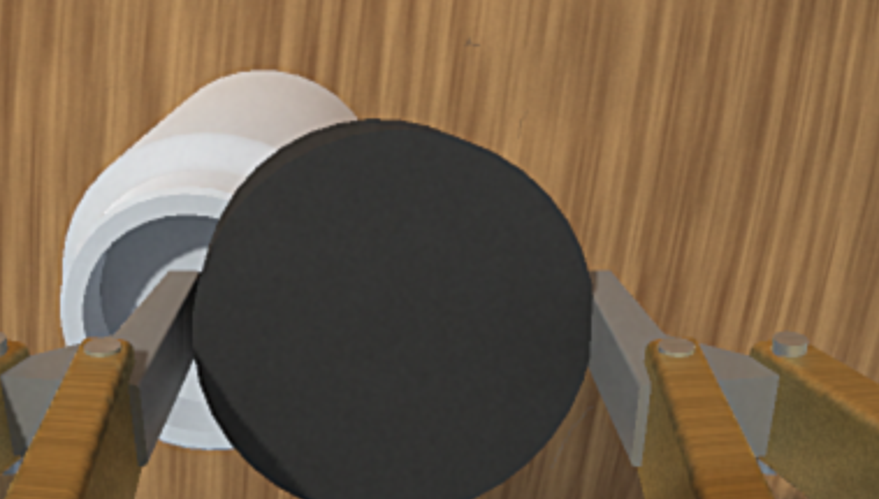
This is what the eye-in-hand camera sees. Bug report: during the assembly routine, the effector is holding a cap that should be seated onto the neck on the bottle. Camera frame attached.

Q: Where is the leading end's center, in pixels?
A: [376, 291]

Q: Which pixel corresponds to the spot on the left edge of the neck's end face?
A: [65, 288]

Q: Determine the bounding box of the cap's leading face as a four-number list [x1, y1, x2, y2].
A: [203, 119, 542, 449]

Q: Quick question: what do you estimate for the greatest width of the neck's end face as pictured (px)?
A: 277 px

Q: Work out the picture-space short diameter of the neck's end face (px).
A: 245 px

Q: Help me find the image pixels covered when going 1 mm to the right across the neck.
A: 5.5

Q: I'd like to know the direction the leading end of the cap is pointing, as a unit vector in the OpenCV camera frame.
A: [-0.13, -0.06, 0.99]

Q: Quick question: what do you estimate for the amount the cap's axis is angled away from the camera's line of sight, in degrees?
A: 15°

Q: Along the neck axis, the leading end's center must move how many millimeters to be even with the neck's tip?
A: 9.9 mm

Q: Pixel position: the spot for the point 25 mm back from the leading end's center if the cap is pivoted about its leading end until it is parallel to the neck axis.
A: [374, 356]

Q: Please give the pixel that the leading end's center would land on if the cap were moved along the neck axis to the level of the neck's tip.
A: [377, 270]

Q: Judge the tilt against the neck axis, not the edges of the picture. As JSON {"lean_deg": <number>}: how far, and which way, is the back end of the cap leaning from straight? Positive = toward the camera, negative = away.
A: {"lean_deg": 10}

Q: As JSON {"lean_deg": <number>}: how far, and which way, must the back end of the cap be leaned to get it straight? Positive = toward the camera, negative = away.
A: {"lean_deg": -10}

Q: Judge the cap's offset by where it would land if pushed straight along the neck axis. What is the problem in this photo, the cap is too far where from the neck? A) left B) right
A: B

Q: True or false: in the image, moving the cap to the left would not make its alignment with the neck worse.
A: True

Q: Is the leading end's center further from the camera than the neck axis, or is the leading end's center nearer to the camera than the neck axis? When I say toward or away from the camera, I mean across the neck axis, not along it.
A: nearer

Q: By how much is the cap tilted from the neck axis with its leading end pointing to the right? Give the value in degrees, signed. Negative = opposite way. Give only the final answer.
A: -5
